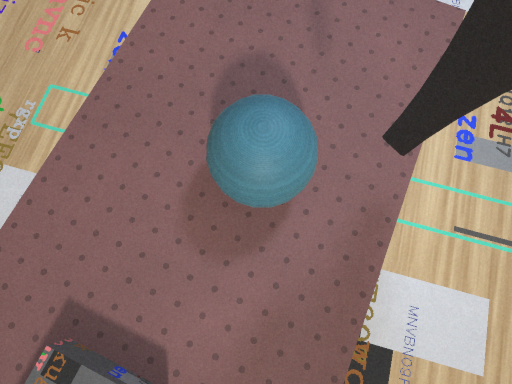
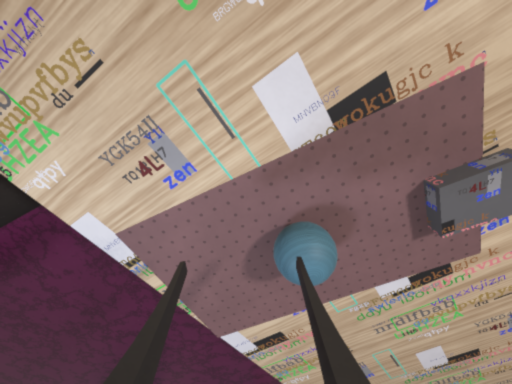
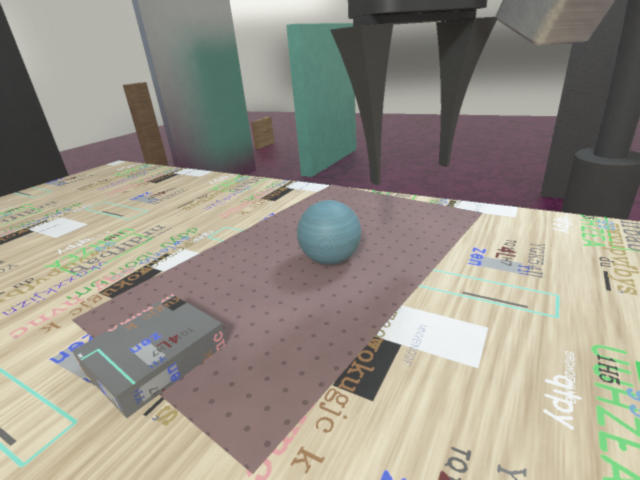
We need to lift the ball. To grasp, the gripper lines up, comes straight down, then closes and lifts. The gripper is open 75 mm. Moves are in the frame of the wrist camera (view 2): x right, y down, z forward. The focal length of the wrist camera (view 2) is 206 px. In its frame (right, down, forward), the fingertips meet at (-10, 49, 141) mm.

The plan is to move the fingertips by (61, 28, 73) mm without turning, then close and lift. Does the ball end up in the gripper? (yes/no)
yes

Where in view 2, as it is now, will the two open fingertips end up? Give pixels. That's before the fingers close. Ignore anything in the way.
(268, 267) and (340, 264)

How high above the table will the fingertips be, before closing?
40 mm
